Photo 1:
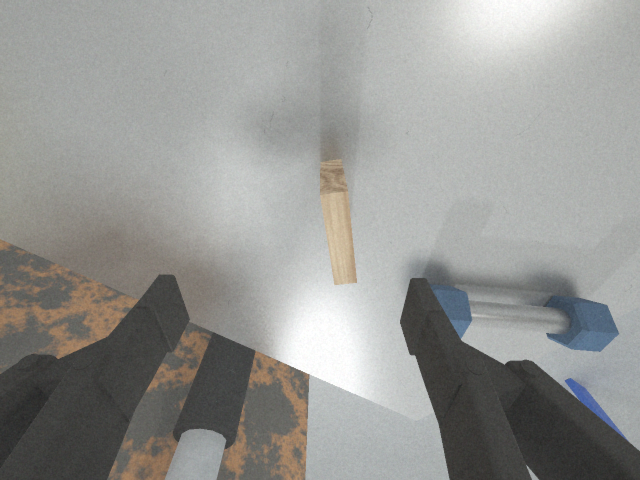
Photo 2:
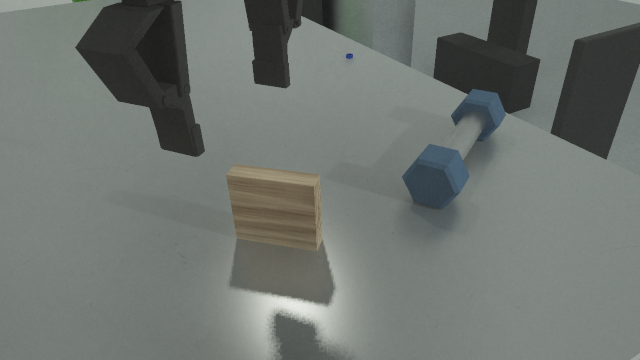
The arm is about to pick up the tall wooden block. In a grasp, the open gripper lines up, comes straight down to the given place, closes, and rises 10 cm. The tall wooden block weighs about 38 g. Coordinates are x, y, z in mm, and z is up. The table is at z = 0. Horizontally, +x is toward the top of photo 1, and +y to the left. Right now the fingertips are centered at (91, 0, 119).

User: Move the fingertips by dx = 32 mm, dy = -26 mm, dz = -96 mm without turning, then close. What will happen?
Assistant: It's held firmly, and lifts cleanly.

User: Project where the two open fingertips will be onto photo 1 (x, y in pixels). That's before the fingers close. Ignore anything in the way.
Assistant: (272, 156) and (415, 158)
